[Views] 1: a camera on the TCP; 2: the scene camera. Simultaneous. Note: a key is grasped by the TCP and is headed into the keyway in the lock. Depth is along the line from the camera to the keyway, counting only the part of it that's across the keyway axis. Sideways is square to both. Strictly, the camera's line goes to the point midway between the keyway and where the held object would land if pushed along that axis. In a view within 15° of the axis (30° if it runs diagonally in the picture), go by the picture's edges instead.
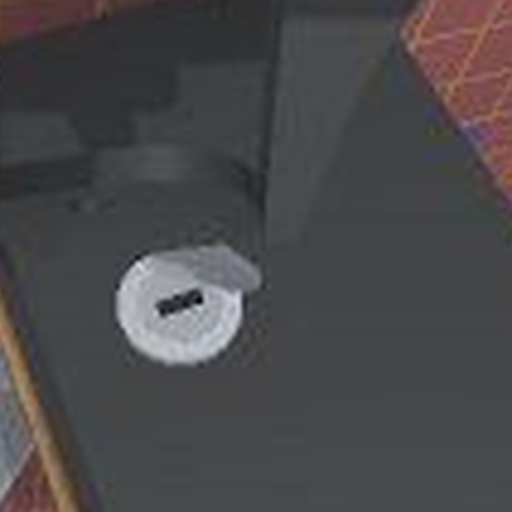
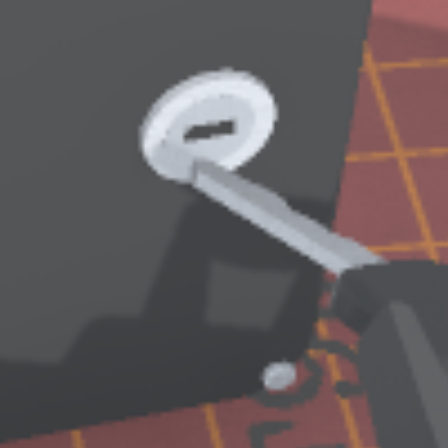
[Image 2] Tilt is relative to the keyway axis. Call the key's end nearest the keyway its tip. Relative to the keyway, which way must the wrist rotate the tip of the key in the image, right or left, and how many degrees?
Right, 26 degrees
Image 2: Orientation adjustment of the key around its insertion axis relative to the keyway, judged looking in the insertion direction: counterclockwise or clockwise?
counterclockwise
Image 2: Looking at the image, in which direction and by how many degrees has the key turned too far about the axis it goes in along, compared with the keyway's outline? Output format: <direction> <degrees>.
clockwise 22
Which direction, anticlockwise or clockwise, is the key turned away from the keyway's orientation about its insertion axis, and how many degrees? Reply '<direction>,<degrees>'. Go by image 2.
clockwise,22
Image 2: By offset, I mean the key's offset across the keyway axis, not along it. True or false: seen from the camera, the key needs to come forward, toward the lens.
False
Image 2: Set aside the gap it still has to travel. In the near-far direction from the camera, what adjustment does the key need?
Move it farther from the camera.
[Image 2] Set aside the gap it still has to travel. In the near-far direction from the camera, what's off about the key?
It's too near the camera.
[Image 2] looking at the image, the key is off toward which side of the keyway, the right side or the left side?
the left side
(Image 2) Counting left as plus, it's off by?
3.5 mm
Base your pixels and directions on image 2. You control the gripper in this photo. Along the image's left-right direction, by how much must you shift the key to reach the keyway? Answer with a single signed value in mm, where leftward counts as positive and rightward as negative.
-3.5 mm
